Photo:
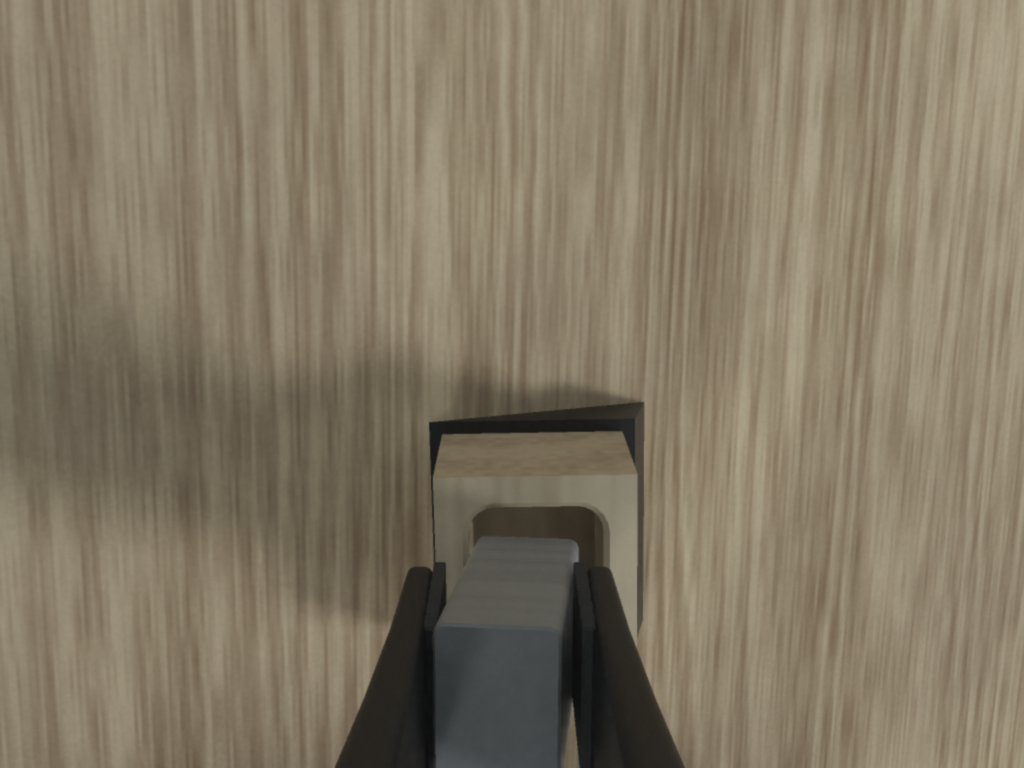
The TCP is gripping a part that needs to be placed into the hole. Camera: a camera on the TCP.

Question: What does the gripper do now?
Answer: Swing the part's back end 6 deg right and 4 deg away from the camera, pivoting on its tip. Then push it straight in.
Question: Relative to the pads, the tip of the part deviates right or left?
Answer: right
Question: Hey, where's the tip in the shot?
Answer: [526, 609]
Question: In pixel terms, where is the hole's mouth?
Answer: [536, 594]
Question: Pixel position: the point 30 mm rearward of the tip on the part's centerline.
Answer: [500, 702]
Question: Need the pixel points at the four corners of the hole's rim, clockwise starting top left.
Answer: [467, 509], [603, 507], [604, 676], [472, 678]
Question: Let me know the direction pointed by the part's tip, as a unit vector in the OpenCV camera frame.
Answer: [0.11, -0.15, 0.98]
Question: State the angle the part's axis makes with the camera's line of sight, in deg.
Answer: 20 deg
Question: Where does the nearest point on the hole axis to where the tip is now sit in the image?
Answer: [537, 602]
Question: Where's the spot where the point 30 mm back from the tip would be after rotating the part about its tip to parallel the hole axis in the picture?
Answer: [530, 720]
